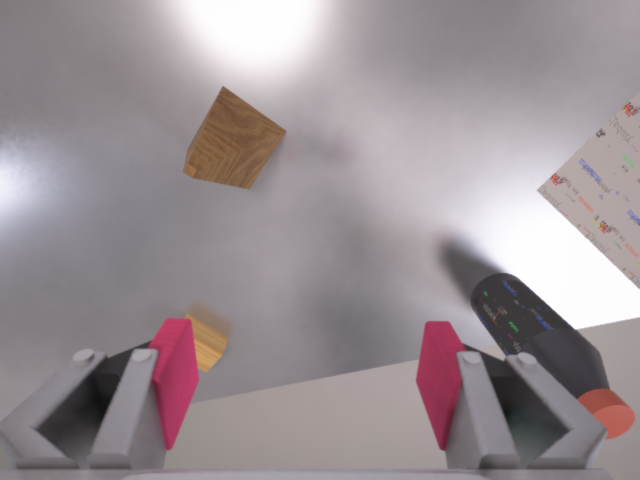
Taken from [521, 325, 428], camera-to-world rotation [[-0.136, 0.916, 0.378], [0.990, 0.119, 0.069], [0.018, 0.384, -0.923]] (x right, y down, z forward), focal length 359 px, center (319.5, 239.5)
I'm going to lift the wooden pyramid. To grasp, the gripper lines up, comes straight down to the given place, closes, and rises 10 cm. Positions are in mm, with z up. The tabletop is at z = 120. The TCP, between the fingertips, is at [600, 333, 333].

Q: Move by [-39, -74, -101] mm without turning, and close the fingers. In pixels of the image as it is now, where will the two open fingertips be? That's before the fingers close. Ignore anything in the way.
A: [112, 152] and [251, 155]

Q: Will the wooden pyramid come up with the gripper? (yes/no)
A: yes
